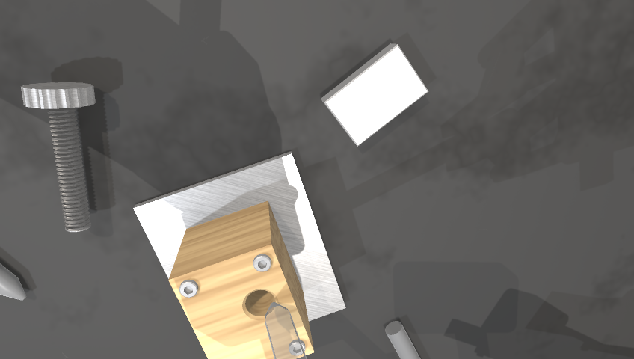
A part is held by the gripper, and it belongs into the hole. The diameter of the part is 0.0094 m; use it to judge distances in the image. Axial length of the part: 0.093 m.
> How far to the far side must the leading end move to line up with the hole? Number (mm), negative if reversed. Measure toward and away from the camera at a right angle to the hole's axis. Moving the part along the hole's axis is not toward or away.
0.6
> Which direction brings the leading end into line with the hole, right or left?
left
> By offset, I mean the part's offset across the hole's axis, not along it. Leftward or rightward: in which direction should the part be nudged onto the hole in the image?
Leftward
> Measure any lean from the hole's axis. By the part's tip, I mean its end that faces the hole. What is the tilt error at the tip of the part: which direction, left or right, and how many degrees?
Left, 8°
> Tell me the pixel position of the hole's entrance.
[260, 304]
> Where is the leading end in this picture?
[273, 304]
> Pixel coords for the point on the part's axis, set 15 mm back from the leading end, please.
[281, 328]
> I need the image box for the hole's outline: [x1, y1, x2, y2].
[245, 291, 275, 317]
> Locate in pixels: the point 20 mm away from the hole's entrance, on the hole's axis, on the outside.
[261, 339]
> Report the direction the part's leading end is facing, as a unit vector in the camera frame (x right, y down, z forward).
[-0.26, -0.28, 0.93]
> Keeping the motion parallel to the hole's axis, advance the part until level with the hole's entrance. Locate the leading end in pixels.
[273, 302]
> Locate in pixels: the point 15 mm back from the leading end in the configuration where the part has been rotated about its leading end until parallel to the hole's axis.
[275, 330]
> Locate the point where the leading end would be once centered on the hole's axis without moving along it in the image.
[260, 307]
